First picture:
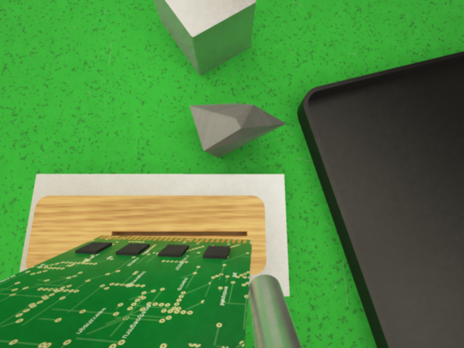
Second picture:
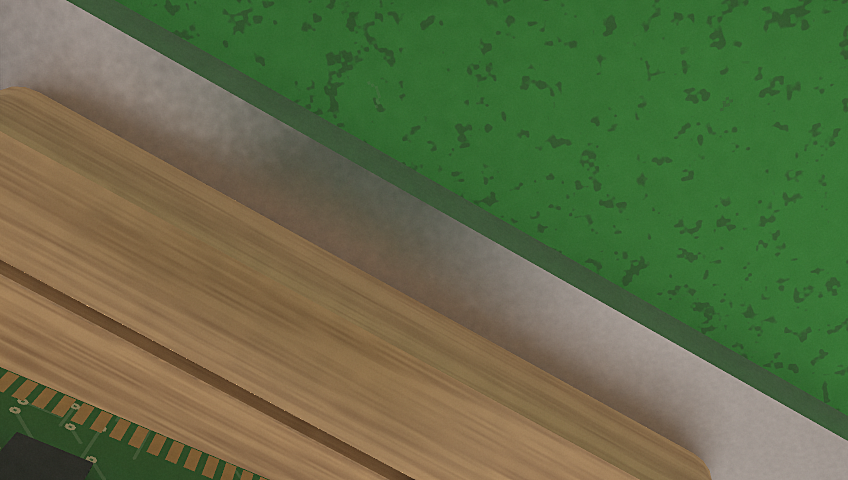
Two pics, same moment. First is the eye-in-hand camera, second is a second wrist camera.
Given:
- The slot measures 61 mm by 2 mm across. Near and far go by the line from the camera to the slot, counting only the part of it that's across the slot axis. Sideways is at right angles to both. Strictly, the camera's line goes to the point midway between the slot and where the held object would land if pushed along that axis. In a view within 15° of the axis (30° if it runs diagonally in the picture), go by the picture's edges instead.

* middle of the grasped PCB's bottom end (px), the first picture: (173, 239)
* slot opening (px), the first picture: (179, 233)
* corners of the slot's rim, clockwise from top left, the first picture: (113, 231), (245, 231), (245, 236), (113, 236)
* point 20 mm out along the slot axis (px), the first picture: (166, 238)
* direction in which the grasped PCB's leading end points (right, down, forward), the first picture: [0.12, -0.05, 0.99]
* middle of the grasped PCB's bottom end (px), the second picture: (139, 431)
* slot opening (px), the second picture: (196, 372)
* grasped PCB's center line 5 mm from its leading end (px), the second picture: (124, 456)
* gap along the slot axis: 13.2 mm
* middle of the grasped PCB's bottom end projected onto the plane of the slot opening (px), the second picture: (192, 362)
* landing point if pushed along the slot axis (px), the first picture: (181, 236)
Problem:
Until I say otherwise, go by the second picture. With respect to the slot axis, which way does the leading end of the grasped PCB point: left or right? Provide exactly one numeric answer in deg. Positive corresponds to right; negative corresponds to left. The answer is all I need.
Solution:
-5
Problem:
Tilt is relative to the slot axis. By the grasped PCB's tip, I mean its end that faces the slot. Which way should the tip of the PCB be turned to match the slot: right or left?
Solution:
Right
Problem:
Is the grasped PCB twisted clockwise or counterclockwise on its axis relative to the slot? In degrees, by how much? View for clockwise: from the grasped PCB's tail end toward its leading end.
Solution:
0°
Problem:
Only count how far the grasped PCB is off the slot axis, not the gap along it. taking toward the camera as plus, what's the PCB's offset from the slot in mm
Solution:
+0.9 mm
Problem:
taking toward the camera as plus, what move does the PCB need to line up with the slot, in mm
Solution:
-0.9 mm
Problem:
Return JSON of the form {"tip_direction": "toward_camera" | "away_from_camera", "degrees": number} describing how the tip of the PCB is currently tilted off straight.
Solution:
{"tip_direction": "away_from_camera", "degrees": 14}
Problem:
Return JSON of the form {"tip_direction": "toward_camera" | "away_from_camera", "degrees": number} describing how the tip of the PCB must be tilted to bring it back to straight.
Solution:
{"tip_direction": "toward_camera", "degrees": 14}
